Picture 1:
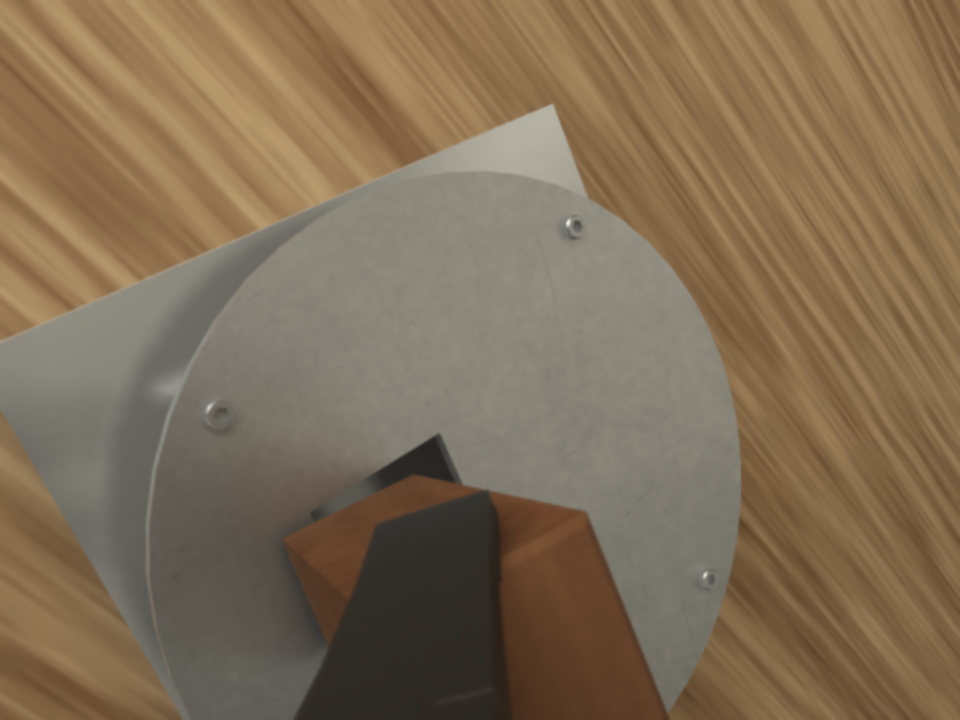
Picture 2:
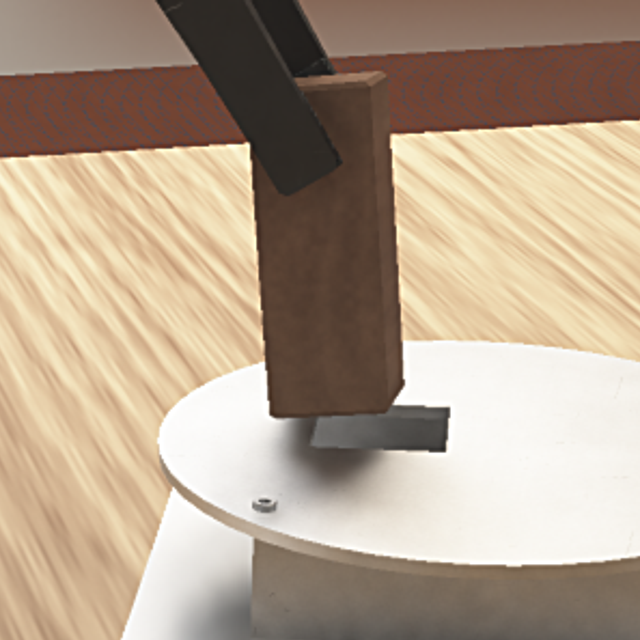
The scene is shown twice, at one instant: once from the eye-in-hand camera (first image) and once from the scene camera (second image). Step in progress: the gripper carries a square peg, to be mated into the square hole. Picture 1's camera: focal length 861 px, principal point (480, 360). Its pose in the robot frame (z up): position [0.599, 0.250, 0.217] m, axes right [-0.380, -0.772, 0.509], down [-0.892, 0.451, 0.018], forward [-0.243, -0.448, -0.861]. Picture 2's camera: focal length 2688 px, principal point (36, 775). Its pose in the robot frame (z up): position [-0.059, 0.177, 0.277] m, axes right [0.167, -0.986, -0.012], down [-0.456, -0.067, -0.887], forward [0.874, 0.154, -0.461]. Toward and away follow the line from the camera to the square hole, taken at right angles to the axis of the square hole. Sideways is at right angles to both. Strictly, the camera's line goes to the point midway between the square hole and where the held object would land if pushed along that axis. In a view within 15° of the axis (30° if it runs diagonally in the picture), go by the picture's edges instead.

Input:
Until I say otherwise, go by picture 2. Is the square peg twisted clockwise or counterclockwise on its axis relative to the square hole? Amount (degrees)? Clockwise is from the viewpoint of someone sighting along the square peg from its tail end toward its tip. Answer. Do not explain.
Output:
Clockwise, 4.7°
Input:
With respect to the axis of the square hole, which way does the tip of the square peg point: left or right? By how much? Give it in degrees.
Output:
Right, 6.0°
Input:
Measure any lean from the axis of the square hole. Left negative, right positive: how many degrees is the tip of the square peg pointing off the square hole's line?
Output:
6.0°
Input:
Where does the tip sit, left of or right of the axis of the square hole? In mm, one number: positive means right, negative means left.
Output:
-10.1
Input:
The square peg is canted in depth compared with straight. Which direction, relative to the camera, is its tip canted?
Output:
Toward the camera
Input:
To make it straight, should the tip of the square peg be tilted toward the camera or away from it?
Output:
The tip should be tilted 8.7° away from the camera.
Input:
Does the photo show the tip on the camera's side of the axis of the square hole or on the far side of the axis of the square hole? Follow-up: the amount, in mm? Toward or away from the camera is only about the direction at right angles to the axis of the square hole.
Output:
Far side, 0.5 mm
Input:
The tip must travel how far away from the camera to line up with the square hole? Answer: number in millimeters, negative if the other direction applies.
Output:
-0.5
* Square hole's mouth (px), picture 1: (408, 537)
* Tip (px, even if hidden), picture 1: (376, 570)
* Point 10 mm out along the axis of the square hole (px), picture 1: (431, 547)
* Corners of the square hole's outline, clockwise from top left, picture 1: (309, 512), (439, 432), (496, 558), (376, 645)
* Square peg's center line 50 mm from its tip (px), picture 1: (466, 630)
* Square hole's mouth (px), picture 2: (381, 426)
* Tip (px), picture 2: (338, 405)
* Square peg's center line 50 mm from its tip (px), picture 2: (324, 185)
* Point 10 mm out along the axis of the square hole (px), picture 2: (383, 384)
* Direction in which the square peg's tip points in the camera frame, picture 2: [0.10, 0.95, 0.31]
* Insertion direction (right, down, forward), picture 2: [0.01, 0.89, 0.46]
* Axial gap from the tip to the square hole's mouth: 4.5 mm
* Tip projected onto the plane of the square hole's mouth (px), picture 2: (337, 424)
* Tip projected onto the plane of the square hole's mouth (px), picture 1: (366, 564)
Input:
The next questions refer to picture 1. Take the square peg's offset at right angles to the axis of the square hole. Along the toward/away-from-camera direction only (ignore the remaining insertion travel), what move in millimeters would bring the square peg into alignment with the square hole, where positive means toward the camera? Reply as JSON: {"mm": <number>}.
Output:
{"mm": -5.6}
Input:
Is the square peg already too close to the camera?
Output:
Yes
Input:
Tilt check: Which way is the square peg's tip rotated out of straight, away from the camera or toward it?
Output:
The tip is rotated 10.6° away from the camera.
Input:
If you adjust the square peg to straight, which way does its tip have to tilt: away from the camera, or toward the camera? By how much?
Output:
Toward the camera, 10.6 degrees
